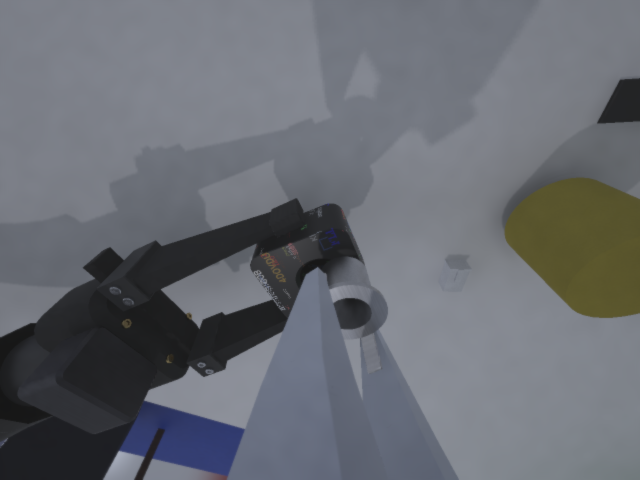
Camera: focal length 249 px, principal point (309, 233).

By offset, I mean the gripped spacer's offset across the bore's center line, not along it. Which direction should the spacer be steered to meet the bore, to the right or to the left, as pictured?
It should be steered to the left.
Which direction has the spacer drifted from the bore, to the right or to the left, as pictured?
It has drifted to the right.
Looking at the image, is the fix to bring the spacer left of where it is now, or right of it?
The fix is to bring it left.
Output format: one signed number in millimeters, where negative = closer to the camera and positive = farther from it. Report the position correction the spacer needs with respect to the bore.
5
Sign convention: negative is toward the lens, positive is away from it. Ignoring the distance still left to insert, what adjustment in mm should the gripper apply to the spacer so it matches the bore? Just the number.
5
